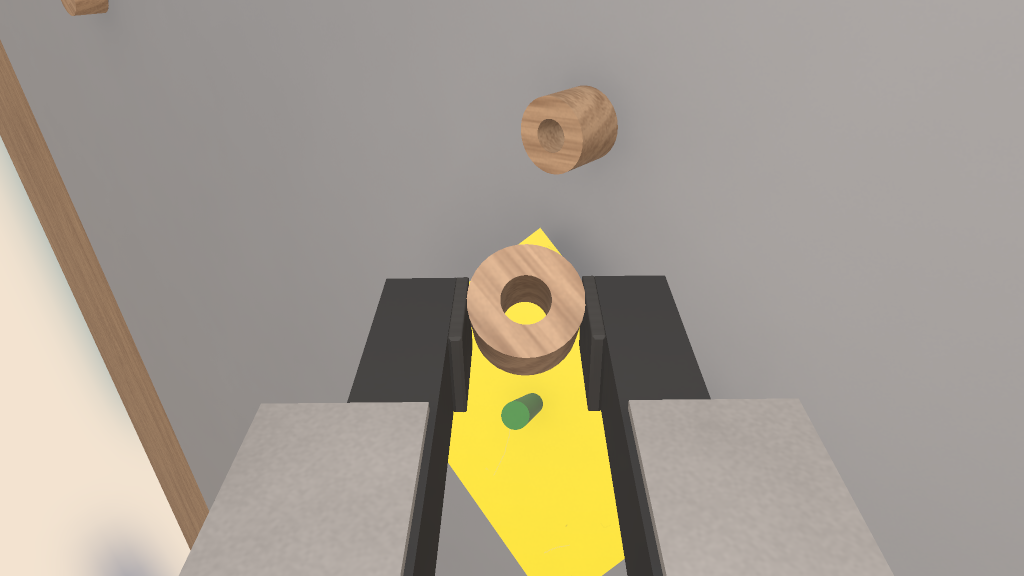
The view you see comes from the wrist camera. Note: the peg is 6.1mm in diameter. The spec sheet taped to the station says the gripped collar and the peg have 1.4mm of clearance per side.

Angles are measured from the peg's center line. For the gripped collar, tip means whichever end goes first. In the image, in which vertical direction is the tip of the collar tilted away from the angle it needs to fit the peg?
Down
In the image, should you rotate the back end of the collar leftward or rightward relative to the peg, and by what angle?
Leftward, 5°
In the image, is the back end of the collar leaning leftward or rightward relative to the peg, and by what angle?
Rightward, 5°
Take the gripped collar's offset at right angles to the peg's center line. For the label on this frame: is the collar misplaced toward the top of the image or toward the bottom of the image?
Top
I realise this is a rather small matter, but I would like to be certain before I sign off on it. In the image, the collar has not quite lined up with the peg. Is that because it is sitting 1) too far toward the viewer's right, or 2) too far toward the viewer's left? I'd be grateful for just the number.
1
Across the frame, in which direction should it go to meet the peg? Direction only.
left
